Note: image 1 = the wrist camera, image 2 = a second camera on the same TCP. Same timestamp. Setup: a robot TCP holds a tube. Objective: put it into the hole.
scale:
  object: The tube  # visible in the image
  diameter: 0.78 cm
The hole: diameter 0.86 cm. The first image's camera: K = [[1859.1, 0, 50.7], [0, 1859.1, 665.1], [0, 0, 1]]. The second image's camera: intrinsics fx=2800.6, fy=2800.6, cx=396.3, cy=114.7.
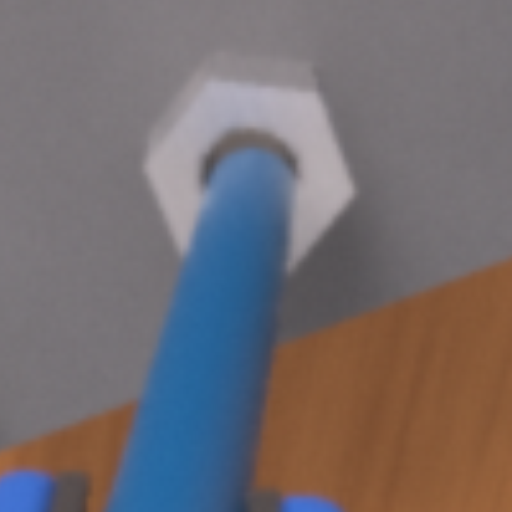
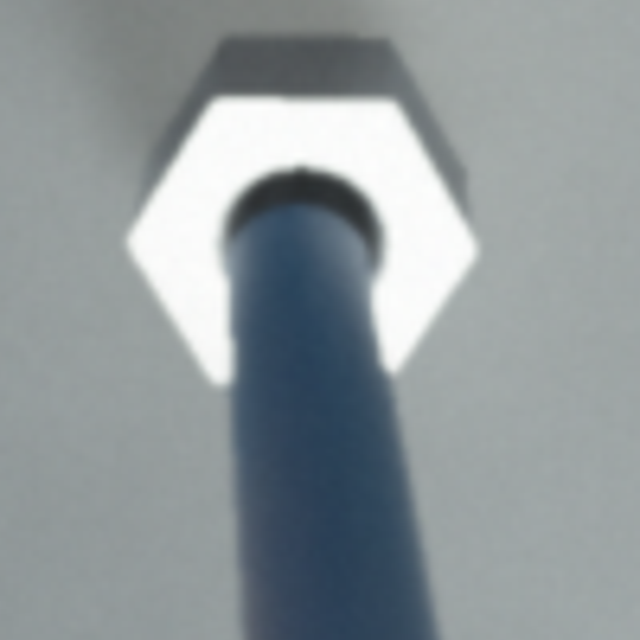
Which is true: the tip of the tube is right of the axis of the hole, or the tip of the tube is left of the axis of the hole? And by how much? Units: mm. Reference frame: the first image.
right, 0.2 mm
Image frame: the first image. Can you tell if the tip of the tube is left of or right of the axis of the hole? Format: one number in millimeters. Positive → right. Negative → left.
0.2
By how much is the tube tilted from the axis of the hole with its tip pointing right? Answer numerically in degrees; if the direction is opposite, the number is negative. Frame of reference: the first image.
3.5
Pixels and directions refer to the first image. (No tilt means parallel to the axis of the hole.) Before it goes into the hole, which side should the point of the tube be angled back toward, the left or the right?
It should be angled back toward the left.
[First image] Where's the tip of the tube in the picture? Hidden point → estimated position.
(251, 195)
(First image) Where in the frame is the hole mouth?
(249, 179)
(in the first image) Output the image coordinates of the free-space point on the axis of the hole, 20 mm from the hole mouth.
(249, 248)
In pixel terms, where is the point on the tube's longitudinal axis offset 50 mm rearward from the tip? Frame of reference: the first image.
(201, 410)
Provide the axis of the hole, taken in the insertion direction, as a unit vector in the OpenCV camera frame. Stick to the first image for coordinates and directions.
[0.09, -0.50, 0.86]
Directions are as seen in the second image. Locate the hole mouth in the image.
(302, 245)
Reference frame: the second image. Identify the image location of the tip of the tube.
(296, 275)
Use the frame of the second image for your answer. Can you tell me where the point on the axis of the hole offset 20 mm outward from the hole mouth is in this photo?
(296, 404)
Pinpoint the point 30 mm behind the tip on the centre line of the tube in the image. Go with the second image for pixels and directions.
(329, 545)
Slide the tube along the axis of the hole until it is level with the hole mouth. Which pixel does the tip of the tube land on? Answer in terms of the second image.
(298, 244)
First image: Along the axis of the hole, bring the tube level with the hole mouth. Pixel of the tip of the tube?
(251, 181)
